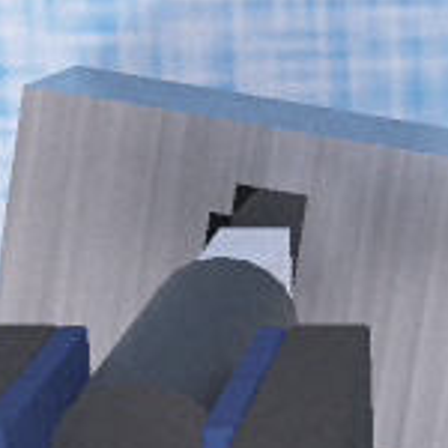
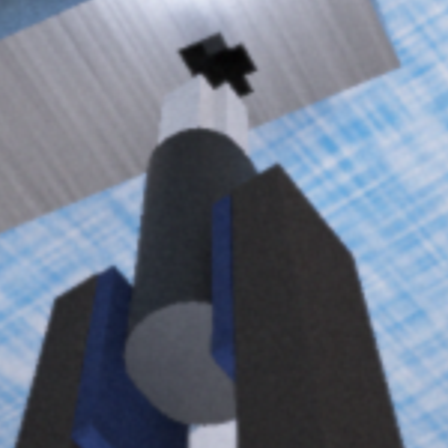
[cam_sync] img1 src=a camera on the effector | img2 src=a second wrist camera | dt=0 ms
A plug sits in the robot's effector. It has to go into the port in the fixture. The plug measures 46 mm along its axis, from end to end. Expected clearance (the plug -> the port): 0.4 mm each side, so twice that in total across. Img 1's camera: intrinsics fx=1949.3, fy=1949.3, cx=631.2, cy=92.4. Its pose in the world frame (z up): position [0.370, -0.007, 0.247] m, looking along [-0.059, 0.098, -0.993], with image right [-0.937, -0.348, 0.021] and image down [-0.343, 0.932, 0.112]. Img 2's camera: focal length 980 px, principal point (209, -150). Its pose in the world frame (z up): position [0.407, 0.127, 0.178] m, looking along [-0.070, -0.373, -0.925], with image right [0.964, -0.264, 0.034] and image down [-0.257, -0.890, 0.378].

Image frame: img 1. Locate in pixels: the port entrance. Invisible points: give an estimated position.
(262, 248)
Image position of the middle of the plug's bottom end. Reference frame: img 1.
(257, 285)
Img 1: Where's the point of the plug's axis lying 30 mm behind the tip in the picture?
(188, 401)
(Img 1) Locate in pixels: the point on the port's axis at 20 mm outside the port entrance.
(226, 290)
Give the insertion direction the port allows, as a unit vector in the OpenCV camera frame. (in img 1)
[-0.02, -0.11, 0.99]
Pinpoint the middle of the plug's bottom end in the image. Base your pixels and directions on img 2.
(205, 113)
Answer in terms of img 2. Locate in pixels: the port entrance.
(215, 71)
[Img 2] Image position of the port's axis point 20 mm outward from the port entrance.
(221, 157)
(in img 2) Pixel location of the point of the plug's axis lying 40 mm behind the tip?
(200, 320)
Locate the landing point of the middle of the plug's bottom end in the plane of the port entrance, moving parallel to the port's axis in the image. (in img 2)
(203, 69)
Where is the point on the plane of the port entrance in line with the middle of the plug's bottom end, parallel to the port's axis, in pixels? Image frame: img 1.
(276, 262)
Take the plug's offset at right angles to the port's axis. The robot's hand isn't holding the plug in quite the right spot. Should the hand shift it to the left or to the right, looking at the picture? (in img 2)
It should shift it to the right.
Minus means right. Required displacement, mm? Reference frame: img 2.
-1.9 mm
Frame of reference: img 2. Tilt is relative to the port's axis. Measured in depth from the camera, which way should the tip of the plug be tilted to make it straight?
Toward the camera
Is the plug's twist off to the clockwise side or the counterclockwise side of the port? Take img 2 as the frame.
counterclockwise
